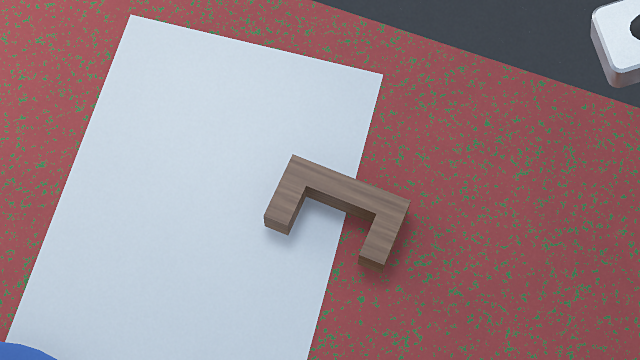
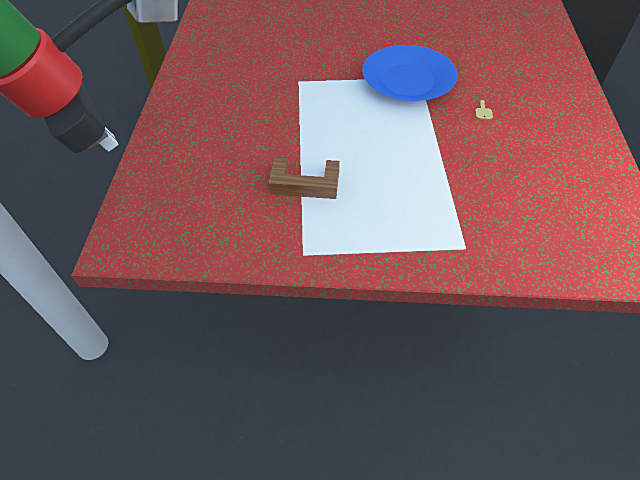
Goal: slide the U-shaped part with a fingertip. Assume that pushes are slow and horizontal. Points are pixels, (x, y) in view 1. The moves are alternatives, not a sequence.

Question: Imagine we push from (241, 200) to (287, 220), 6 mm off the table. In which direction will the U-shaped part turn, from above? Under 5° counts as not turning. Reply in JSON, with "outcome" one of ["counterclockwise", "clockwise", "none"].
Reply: {"outcome": "counterclockwise"}

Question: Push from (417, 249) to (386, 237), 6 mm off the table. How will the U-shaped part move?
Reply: It slides along with almost no turn.

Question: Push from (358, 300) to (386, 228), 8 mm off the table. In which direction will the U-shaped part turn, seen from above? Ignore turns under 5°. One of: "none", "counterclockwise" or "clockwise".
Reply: counterclockwise

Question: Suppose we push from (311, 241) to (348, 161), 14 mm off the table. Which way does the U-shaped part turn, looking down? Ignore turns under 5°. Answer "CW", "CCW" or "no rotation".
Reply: CW

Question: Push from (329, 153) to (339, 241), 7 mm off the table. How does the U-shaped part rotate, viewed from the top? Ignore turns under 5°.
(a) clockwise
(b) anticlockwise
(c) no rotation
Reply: b

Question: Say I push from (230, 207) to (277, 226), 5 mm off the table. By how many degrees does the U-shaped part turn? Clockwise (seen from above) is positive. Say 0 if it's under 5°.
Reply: -14
